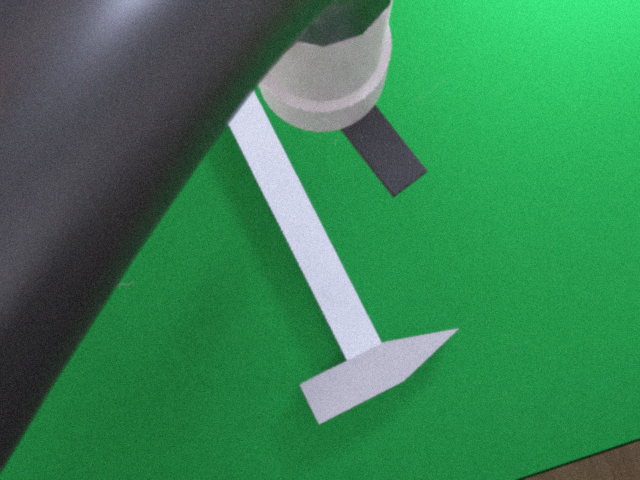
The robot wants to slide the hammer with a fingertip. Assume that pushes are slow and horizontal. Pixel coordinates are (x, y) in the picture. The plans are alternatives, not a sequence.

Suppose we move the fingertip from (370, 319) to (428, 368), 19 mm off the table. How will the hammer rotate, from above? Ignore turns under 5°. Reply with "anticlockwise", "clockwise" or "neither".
clockwise

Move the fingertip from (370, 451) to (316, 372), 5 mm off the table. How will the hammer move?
It slides, and turns clockwise by about 30° (seen from above).

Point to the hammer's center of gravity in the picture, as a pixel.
(357, 348)

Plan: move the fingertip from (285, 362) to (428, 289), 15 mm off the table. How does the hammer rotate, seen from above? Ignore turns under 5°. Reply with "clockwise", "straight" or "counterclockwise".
clockwise

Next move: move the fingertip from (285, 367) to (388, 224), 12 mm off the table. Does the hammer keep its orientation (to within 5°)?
No.

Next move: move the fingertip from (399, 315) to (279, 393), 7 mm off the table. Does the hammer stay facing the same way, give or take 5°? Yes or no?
No

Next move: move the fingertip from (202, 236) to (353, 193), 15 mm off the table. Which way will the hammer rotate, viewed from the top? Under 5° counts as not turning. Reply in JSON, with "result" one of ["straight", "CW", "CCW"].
{"result": "CW"}

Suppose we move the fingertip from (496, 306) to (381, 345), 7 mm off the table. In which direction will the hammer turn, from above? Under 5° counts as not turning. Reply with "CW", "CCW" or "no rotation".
CW
